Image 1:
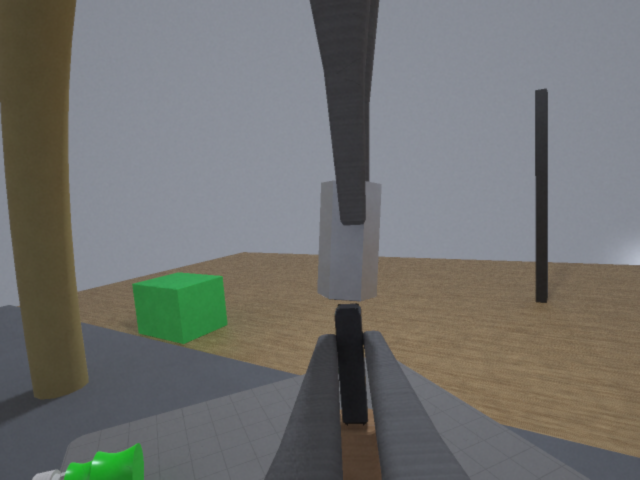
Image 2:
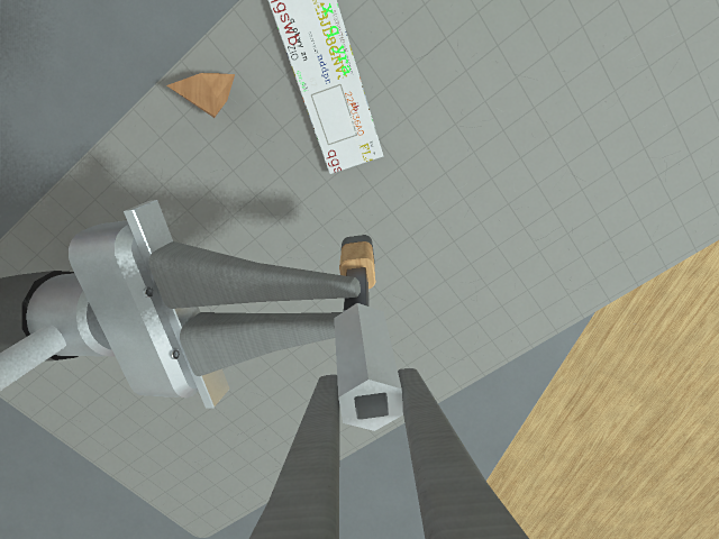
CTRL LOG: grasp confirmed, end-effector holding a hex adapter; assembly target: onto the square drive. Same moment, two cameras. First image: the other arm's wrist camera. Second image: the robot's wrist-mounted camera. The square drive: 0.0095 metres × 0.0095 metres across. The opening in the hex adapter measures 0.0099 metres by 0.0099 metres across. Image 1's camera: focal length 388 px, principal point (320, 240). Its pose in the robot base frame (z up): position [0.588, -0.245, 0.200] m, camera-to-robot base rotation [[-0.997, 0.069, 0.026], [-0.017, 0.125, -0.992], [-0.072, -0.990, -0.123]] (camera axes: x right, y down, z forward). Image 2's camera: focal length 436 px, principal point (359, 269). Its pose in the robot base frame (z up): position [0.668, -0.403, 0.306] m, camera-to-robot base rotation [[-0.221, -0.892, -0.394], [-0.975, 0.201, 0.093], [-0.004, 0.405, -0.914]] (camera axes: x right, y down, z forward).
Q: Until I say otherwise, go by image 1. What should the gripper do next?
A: Tilt the hex adapter's back end 6° to the left and 4° toward the viewer, pivoting on its leading end. Turn it 2° anticlockwise, as seen from its back end. Shift the hex adapter 1.5 mm toward the viewer. Then slide it straight on.
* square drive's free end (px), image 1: (347, 306)
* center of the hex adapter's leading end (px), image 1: (346, 295)
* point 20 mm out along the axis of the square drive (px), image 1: (343, 251)
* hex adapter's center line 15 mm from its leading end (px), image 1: (348, 254)
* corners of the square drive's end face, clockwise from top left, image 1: (337, 303), (358, 302), (358, 308), (336, 309)
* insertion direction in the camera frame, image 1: [0.08, 0.99, 0.12]
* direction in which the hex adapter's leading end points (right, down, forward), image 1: [-0.03, 1.00, 0.06]
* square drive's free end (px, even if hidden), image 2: (356, 322)
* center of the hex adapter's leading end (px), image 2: (360, 326)
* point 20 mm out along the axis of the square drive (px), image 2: (356, 351)
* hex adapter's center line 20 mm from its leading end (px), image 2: (365, 360)
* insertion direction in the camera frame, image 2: [0.00, -0.40, 0.92]
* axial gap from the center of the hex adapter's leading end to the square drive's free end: 3.6 mm
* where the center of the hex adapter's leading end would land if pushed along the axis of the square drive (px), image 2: (360, 321)
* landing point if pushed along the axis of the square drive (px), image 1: (347, 304)
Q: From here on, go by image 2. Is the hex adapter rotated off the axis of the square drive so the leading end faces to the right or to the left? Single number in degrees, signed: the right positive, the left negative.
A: -5
